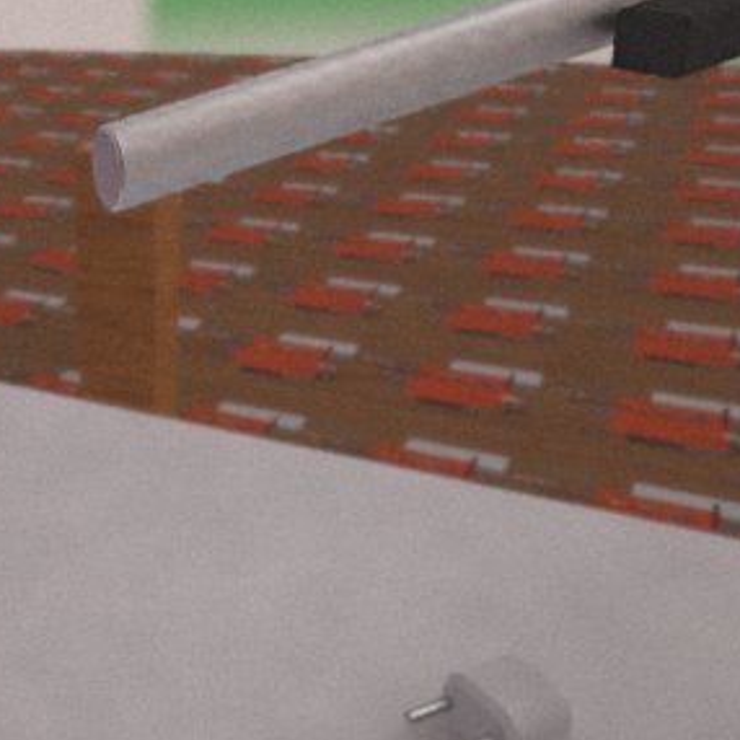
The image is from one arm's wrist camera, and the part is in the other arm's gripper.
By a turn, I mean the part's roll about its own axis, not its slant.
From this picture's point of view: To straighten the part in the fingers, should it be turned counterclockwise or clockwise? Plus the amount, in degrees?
counterclockwise, 18.0 degrees
